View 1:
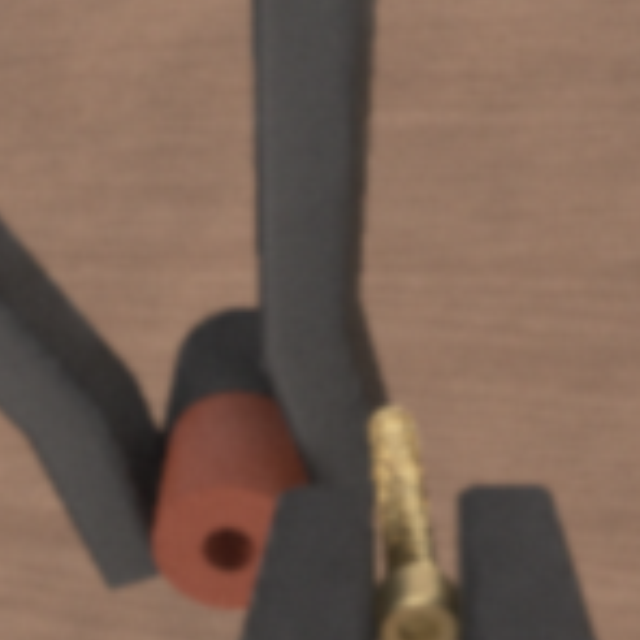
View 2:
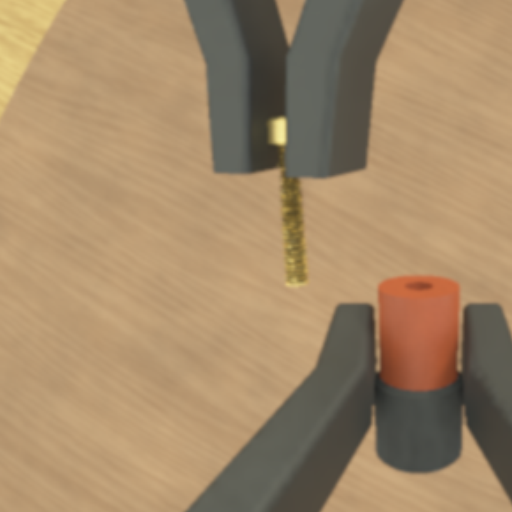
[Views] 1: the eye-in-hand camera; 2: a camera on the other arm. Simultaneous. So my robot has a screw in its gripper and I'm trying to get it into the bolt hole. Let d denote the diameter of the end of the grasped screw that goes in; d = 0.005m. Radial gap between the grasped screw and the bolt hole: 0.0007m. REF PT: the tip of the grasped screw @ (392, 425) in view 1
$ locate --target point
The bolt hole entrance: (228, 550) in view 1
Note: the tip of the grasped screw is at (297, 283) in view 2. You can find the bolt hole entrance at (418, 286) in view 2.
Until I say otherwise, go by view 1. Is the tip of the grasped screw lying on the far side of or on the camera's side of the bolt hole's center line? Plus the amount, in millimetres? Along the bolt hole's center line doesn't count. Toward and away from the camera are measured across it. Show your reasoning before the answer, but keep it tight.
View 1: leading end at (392, 425), bolt hole at (228, 550)
View 2: leading end at (297, 283), bolt hole at (418, 286)
Let g be the gap along the axis, d the offset away from view 1's camera, and s the offset to the right in view 1
s ≈ 17.5 mm
In view 1 it looks -15.2 mm out along the axis: 0.6 g + 0.79 d - 0.06 s = -15.2
In view 2 it looks 0.3 mm out along the axis: 0.96 g + 0.26 d + 0.12 s = 0.3
Solving: g = 3.7 mm, d = -20.8 mm
So: Camera's side, 20.8 mm

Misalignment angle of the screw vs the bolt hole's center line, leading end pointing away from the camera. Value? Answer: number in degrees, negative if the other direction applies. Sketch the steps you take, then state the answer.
Leading end at (392, 425)
30 mm back along its center line: (416, 609)
If it were straight, that would be at (398, 601)
The difference has a component of 8.0 px away from the camera
At about 8.53 px/mm, that's 8.0 / 8.53 = 0.9 mm
Its rear end leans asin(0.9 / 30) = 2° that way, so its leading end points towards the camera
So: -2

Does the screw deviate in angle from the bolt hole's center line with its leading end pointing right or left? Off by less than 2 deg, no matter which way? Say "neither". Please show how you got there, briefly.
Leading end at (392, 425)
30 mm back along its center line: (416, 609)
If it were straight, that would be at (398, 601)
The difference has a component of 18.6 px right
At about 10.93 px/mm, that's 18.6 / 10.93 = 1.7 mm
Its rear end leans asin(1.7 / 30) = 3° that way, so its leading end points left
So: Left

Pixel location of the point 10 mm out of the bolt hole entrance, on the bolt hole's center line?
(223, 604)

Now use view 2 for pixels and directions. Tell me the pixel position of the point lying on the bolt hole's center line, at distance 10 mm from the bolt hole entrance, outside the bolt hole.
(419, 240)

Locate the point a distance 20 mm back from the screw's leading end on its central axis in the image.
(290, 184)

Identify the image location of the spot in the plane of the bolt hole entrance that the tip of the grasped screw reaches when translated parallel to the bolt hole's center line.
(298, 301)

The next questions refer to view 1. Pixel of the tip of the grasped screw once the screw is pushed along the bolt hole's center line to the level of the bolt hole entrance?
(391, 408)
